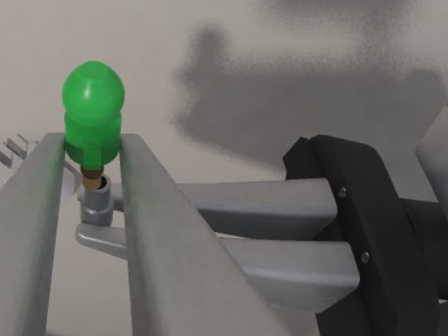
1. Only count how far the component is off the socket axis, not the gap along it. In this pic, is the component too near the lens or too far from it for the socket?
Too near
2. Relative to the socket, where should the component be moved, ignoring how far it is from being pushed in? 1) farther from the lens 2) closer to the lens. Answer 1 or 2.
1
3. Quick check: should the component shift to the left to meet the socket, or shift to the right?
It should shift to the right.
